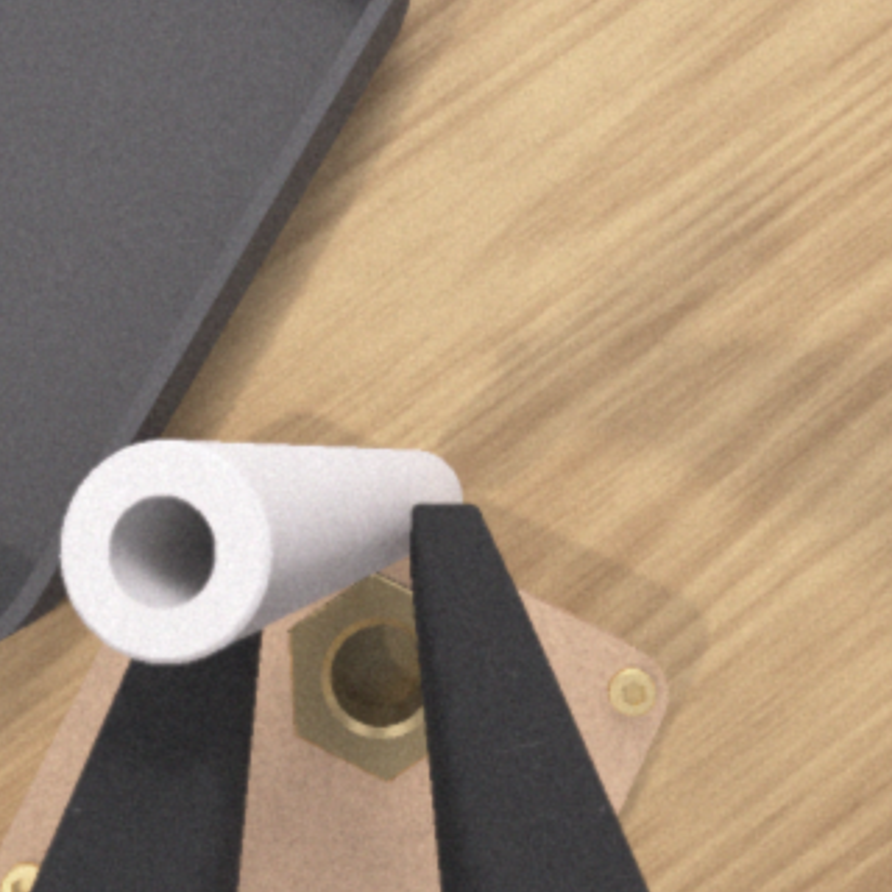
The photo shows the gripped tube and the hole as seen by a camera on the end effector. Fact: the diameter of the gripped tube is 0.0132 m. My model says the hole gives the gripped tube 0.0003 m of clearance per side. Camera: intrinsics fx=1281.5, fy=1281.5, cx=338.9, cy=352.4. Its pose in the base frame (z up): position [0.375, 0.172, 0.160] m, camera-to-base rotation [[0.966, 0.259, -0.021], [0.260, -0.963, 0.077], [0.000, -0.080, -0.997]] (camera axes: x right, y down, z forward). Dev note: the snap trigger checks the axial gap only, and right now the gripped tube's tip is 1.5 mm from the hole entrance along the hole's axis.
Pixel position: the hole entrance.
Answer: (380, 677)
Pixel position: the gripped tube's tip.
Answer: (413, 498)
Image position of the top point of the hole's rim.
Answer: (380, 626)
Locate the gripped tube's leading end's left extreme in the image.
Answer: (366, 498)
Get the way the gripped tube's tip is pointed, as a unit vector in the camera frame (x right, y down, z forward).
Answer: [0.20, 0.08, 0.98]
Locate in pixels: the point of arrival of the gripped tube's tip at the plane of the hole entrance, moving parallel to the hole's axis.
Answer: (413, 498)
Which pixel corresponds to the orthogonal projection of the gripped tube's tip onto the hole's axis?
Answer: (381, 679)
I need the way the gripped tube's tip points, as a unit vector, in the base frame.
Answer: [0.20, 0.05, -0.98]
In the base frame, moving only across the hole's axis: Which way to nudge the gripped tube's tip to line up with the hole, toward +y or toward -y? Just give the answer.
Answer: -y
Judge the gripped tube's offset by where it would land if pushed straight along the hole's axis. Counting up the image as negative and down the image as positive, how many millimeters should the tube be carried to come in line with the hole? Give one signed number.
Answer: +24.3 mm
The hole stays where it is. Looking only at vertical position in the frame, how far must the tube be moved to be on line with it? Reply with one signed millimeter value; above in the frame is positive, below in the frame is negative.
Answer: -24.3 mm
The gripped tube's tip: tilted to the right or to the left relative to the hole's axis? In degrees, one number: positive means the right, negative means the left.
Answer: 12
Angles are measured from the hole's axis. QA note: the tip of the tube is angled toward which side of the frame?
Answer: Right
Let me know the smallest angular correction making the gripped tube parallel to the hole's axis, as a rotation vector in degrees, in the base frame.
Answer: [-3, 11, 0]
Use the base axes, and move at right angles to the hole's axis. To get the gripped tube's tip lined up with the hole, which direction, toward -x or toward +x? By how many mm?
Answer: +x, 1.9 mm
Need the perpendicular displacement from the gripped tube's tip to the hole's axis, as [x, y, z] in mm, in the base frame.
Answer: [1.9, -24.6, 0.0]
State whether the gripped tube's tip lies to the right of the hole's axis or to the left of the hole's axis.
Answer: right
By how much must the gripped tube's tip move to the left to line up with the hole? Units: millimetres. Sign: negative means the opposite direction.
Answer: 4.5
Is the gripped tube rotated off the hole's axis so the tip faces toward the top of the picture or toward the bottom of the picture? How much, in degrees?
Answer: 0 degrees
